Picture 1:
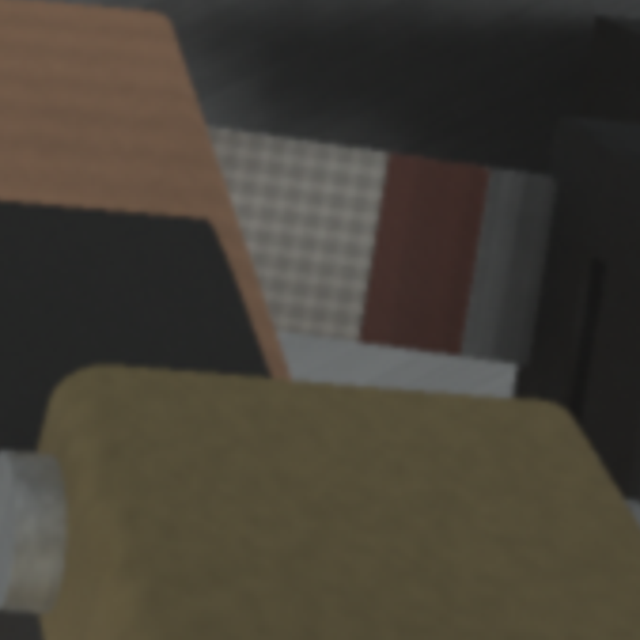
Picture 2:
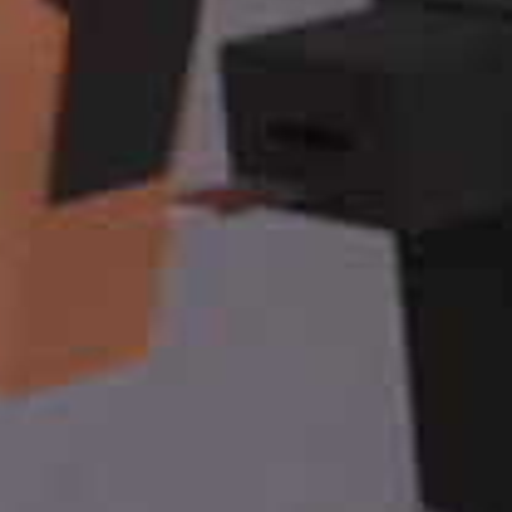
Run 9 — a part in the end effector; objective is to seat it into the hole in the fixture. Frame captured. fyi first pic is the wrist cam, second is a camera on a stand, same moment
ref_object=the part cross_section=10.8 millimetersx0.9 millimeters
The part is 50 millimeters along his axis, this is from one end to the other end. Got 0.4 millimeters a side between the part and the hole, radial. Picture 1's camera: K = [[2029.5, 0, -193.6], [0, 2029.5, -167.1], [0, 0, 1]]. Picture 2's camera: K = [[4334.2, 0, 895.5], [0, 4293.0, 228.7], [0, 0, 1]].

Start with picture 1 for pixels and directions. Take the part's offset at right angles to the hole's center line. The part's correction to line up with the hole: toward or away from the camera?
Toward
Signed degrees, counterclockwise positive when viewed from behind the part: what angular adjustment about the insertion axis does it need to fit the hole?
-5
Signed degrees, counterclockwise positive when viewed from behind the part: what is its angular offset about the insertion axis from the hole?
+5
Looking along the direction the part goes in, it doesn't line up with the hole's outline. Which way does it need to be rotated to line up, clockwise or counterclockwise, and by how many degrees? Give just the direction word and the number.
clockwise 5
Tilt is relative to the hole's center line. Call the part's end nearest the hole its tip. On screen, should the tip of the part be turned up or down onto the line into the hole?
up
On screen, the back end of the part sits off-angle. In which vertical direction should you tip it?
Down
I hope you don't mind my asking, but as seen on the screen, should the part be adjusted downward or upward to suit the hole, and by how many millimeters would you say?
Downward, 4.9 mm
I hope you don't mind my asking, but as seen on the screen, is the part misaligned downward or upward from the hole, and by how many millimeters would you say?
Upward, 4.9 mm
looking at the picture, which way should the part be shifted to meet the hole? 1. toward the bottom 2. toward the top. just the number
1
